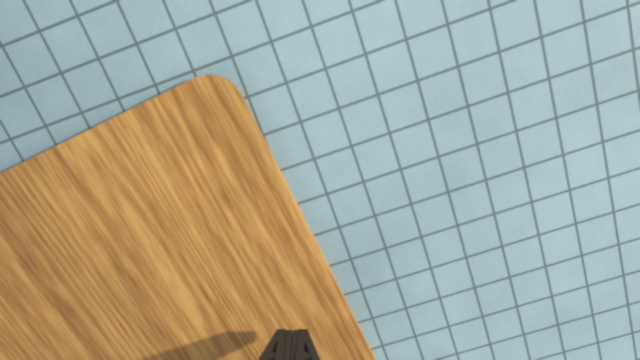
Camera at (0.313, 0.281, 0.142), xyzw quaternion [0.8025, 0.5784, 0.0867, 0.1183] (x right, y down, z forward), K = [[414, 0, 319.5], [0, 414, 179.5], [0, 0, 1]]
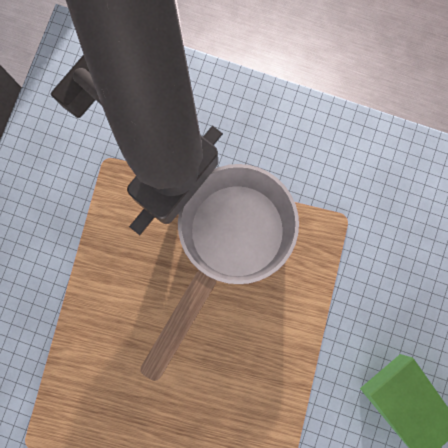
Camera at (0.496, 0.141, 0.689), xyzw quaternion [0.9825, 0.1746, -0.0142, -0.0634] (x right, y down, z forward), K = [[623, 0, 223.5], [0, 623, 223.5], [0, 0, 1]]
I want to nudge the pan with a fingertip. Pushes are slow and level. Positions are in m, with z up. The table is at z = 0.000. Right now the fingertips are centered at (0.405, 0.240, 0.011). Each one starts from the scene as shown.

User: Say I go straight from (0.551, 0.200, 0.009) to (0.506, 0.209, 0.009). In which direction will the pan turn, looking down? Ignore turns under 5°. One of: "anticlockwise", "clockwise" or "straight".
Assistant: straight

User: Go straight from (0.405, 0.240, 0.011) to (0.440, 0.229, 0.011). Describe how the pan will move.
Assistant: It slides along with almost no turn.

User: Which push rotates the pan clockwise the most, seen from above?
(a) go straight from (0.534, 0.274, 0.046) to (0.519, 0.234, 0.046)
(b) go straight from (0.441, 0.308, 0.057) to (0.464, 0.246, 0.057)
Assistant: (a)

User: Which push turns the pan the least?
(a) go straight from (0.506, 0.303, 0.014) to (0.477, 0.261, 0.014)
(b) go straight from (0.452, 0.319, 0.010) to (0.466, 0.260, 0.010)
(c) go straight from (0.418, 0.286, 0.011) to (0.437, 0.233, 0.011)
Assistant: (b)
